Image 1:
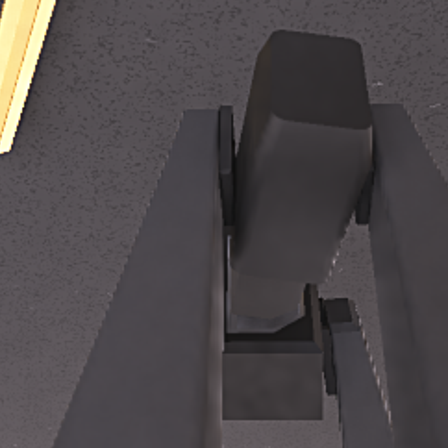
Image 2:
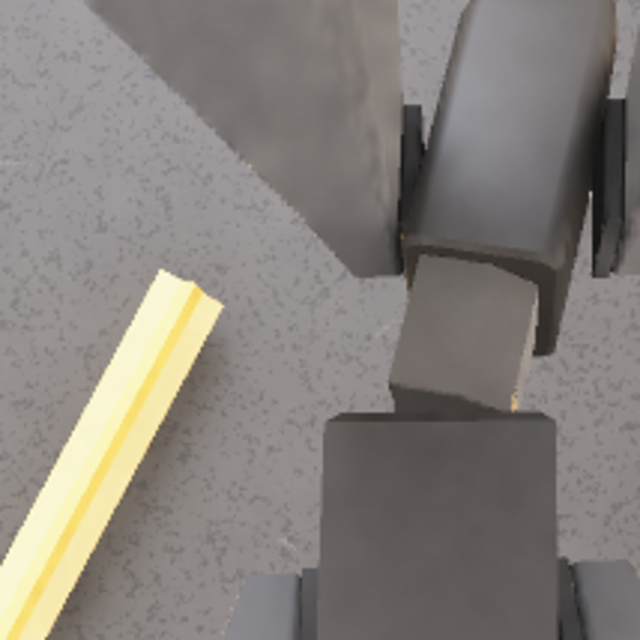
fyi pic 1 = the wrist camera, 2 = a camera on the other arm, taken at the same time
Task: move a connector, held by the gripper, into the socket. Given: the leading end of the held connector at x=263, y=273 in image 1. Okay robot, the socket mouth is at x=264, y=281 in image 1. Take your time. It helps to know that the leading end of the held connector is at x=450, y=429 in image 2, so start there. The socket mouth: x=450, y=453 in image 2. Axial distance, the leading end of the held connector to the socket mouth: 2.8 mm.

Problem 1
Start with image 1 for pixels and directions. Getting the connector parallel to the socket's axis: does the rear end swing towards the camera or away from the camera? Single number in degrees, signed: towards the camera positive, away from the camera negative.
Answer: 1
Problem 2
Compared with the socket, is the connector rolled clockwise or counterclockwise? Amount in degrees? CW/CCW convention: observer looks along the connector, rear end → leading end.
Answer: clockwise, 2°
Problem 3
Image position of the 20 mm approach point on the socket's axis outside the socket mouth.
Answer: x=259, y=217
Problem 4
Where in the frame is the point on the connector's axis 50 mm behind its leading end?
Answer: x=318, y=79
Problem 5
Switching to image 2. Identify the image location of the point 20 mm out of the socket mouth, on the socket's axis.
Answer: x=451, y=287
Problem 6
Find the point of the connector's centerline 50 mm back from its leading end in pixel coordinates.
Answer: x=544, y=44
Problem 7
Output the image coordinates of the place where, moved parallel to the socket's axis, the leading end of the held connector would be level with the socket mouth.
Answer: x=450, y=453
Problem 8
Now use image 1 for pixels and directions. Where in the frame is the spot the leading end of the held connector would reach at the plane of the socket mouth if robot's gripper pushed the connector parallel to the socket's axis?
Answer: x=264, y=281
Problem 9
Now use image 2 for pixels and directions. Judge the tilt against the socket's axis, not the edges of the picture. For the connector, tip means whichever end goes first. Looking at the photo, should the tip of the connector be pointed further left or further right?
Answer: It should be pointed further right.
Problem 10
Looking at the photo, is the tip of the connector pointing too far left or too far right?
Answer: It's pointing too far left.
